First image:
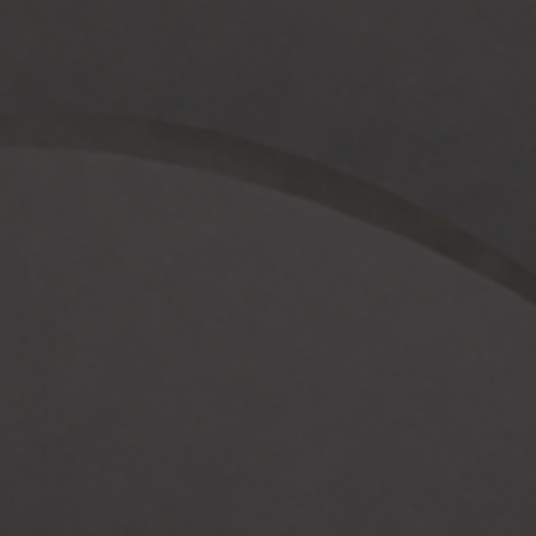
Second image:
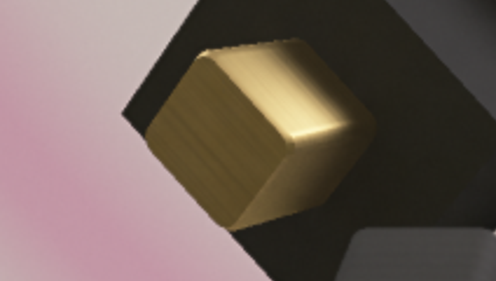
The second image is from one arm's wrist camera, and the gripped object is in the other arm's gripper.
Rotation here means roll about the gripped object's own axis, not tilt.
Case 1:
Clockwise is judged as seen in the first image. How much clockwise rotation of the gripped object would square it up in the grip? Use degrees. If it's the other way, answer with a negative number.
-24
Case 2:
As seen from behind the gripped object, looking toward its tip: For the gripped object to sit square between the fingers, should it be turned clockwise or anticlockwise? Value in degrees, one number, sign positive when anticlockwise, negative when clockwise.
24
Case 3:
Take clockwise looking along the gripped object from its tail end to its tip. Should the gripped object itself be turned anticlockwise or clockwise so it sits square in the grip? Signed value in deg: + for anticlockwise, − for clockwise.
24
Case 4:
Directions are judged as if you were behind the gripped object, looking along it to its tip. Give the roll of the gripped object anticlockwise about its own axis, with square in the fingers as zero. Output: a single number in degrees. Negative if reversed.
-24
